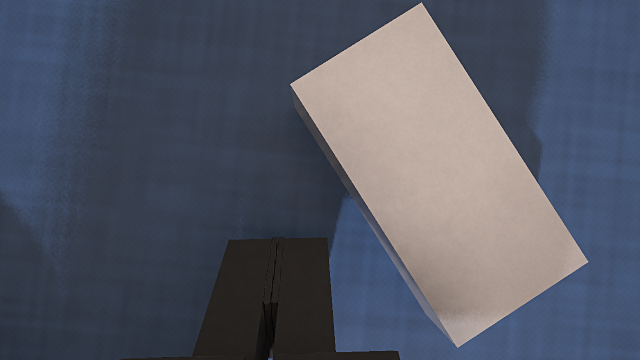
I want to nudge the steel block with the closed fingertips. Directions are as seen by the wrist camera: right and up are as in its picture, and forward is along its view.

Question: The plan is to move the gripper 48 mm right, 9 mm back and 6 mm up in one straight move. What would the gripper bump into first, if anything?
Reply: The steel block

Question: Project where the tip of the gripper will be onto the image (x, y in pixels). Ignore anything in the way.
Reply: (453, 248)

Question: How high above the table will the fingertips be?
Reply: 20 mm
